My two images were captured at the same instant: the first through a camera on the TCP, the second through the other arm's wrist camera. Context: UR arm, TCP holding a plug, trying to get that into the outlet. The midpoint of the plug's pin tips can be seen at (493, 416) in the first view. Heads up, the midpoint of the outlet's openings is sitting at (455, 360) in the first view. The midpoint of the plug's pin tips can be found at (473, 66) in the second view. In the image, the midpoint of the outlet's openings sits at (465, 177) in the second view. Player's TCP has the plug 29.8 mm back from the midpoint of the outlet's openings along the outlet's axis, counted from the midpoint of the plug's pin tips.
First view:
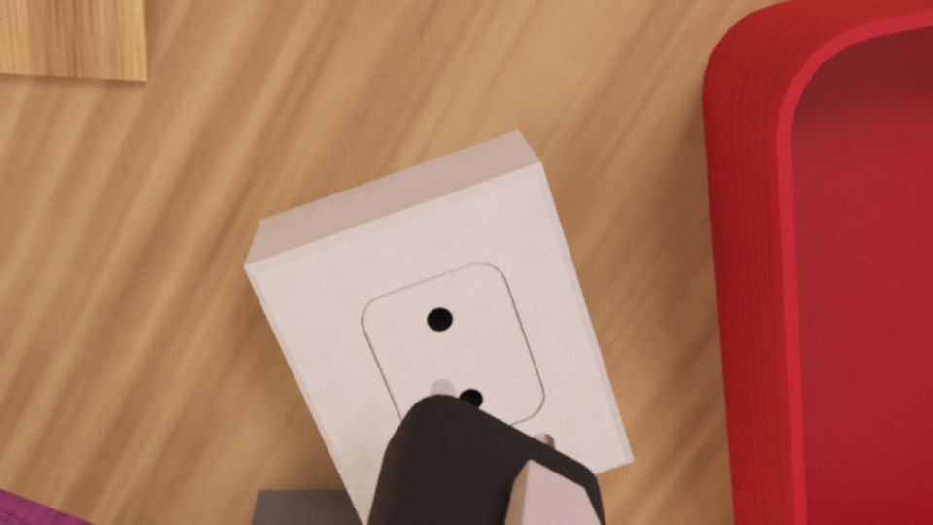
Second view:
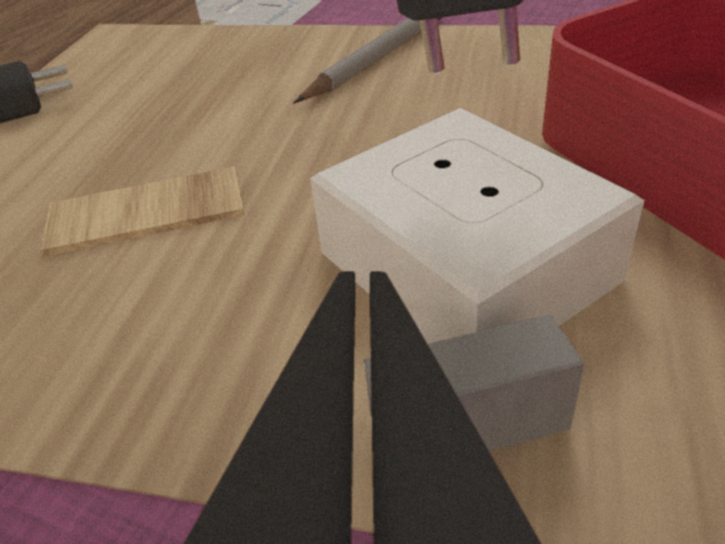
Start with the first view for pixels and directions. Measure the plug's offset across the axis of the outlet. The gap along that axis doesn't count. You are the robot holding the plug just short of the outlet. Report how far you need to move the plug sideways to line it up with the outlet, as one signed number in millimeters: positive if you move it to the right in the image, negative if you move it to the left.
-4.5 mm
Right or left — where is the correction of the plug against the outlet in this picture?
Left
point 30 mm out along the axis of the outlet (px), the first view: (470, 441)
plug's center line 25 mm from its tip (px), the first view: (491, 501)
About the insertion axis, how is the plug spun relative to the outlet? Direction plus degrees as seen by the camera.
CCW 42°
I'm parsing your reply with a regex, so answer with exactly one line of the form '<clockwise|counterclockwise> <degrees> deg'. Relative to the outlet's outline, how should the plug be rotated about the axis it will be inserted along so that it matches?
clockwise 42 deg
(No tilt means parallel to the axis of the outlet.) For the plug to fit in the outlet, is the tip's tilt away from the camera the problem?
Yes
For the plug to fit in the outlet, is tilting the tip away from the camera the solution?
No
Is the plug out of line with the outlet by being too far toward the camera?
Yes
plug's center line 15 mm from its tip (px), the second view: (466, 8)
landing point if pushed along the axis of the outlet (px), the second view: (470, 166)
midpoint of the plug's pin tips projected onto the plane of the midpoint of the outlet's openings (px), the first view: (474, 339)
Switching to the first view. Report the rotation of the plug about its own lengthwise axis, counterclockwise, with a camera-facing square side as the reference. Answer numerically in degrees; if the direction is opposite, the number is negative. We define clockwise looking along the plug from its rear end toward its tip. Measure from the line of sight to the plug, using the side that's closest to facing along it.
-29
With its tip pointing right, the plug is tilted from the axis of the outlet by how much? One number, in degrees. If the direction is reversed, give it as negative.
7
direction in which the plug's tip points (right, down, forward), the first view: [0.04, -0.31, 0.95]
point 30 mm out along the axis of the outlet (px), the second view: (467, 75)
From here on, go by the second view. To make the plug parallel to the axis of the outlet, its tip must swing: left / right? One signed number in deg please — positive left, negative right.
8
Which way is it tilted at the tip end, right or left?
right
